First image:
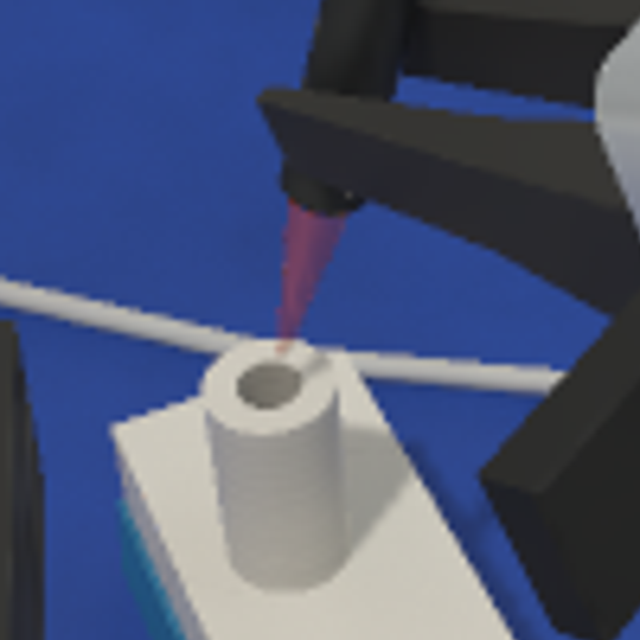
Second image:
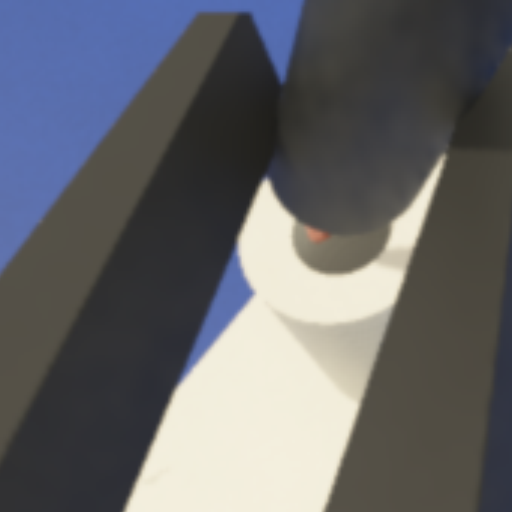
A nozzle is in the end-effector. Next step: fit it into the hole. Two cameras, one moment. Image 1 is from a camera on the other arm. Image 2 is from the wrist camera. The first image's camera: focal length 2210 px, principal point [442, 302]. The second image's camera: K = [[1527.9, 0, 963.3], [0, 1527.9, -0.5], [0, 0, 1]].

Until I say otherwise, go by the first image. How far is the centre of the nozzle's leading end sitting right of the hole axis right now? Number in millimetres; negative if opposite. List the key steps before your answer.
Tip at [282, 353], hole at [269, 385]
Gap along the axis ≈ 6.1 mm
Pushed straight in, it lands at [287, 394]
Its miss has a component of 16.9 px right
Scale that way ≈ 9.36 px/mm
Offset = 16.9 / 9.36 = 1.8 mm
Answer: 1.8

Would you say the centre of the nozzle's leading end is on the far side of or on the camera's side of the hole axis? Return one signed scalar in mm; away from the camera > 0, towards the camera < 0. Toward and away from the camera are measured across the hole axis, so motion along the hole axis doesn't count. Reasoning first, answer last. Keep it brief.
The first image: tip at [282, 353], hole at [269, 385]
The second image: tip at [318, 233], hole at [342, 229]
Let g be the gap along the axis, d the offset away from the first image's camera, and s the offset to the right in the first image
s ≈ 1.8 mm
In the first image it looks 3.1 mm out along the axis: 0.72 g + 0.7 d = 3.1
In the second image it looks -1.5 mm across the axis (right is positive): 0.99 d + 0.16 s = -1.5
Solving: g = 6.1 mm, d = -1.8 mm
Answer: -1.8

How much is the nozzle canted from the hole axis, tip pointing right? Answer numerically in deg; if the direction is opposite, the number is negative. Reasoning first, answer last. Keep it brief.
Tip at [282, 353]
30 mm back along its center line: [344, 104]
If it were straight, that would be at [254, 127]
The difference has a component of 93.4 px right
At about 10.32 px/mm, that's 93.4 / 10.32 = 9.1 mm
Its rear end leans asin(9.1 / 30) = 18° that way, so its tip points left
Answer: -18

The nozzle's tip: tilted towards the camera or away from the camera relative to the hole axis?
towards
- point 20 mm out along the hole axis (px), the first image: [250, 244]
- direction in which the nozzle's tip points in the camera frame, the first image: [-0.24, 0.83, 0.51]
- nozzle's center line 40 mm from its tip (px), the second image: [391, 60]
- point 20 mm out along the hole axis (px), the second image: [275, 120]
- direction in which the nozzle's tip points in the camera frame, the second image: [-0.44, 0.34, 0.83]
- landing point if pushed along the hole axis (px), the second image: [336, 261]
